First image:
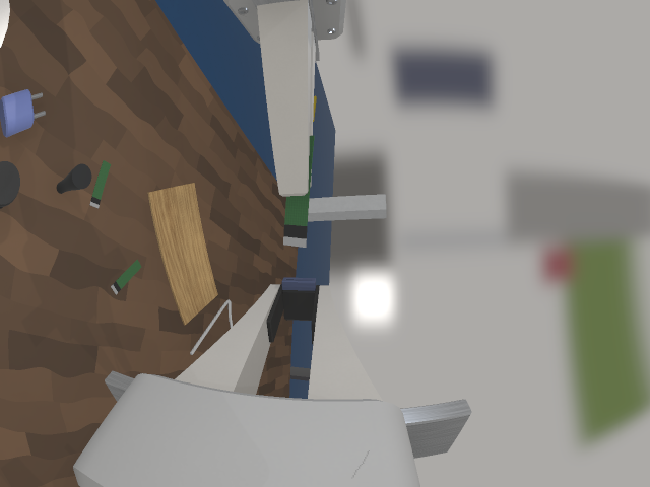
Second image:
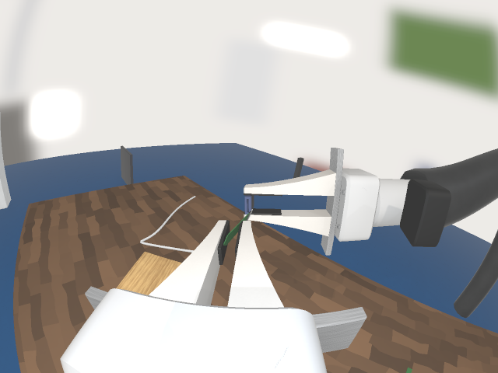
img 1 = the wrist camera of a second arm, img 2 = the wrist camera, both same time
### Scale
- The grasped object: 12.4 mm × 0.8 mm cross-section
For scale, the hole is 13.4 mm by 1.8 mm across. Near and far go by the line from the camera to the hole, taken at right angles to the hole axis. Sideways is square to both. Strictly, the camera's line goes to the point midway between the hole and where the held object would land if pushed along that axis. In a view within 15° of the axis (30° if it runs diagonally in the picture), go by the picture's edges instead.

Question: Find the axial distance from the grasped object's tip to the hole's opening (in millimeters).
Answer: 19.3

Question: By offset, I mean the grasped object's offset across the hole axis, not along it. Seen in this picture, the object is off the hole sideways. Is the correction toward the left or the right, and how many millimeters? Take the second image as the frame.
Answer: Toward the left, 4.8 mm

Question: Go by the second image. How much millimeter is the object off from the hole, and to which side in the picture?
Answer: 4.8 mm to the right

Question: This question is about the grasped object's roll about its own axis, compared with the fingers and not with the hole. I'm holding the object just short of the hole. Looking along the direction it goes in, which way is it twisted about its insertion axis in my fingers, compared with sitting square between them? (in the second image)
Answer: Clockwise

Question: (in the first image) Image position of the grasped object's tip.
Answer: [294, 246]

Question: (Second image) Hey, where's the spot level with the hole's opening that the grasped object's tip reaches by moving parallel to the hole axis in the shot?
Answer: [252, 207]

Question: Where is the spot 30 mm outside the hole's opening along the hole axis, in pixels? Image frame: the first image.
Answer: [297, 222]

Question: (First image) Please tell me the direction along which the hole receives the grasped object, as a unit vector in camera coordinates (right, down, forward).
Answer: [-0.01, 0.97, 0.23]

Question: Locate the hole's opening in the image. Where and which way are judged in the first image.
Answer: [298, 279]

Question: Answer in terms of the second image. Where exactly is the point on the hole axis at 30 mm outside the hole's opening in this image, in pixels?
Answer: [241, 218]

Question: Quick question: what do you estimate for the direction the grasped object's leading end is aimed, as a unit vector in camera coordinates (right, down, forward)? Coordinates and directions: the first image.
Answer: [-0.07, 0.99, 0.09]

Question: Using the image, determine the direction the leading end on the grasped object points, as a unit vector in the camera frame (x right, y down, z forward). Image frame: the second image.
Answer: [0.26, -0.16, 0.95]

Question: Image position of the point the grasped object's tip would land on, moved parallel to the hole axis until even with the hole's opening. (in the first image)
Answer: [295, 282]

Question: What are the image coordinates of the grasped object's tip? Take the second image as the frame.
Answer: [249, 215]

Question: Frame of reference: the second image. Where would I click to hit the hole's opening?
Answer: [247, 206]

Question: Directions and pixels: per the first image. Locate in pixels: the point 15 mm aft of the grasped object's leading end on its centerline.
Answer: [296, 215]

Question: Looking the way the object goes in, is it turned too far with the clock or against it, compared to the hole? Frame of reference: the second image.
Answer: With it

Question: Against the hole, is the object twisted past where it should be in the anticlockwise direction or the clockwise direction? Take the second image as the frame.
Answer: clockwise

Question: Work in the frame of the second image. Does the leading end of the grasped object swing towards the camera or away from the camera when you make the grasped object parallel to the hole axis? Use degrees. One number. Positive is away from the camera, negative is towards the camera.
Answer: 0

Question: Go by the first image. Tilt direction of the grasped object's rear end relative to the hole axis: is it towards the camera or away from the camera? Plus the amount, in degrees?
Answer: 8° away
